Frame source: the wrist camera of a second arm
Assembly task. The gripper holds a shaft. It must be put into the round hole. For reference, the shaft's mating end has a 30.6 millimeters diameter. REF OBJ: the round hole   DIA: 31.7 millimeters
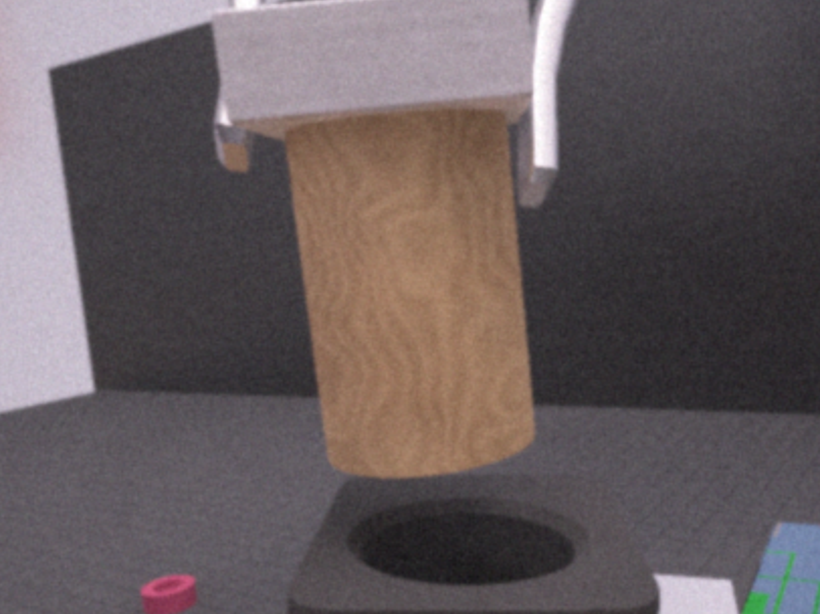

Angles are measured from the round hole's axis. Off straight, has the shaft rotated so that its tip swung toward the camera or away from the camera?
Away from the camera
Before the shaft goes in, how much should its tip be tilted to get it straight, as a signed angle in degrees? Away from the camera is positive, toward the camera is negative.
-2°
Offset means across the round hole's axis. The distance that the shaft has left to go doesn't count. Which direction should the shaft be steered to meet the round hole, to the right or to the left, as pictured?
It should be steered to the right.
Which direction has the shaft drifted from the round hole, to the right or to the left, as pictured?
It has drifted to the left.
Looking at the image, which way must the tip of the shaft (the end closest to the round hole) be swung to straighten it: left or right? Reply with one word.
left
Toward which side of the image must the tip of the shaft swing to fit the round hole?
Left
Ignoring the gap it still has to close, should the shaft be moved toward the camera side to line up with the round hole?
Yes
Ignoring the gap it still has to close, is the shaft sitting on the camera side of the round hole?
No
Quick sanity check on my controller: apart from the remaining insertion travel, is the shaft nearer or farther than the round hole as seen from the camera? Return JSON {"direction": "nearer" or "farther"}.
{"direction": "farther"}
